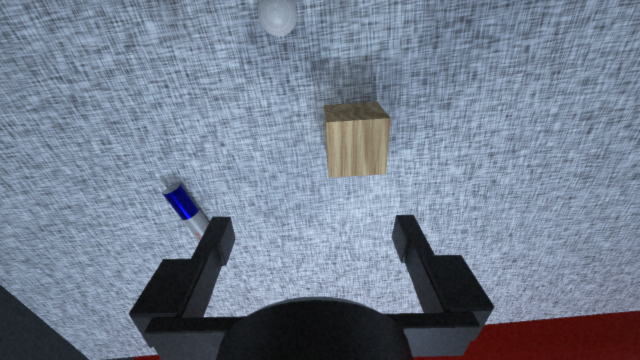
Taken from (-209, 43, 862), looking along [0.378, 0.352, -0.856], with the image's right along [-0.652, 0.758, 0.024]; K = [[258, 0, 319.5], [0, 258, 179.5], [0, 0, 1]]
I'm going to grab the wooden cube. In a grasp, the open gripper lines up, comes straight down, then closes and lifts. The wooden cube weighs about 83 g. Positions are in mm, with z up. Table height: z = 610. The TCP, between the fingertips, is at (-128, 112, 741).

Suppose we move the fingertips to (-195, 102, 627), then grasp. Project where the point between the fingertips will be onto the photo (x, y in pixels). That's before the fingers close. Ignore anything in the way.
(354, 88)

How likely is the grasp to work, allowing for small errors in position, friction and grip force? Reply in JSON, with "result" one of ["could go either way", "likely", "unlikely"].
{"result": "unlikely"}

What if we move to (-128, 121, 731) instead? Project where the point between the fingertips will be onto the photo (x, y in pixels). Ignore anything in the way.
(324, 223)

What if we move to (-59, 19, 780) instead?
(60, 273)

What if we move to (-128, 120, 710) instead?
(321, 203)

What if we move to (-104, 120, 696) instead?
(301, 211)
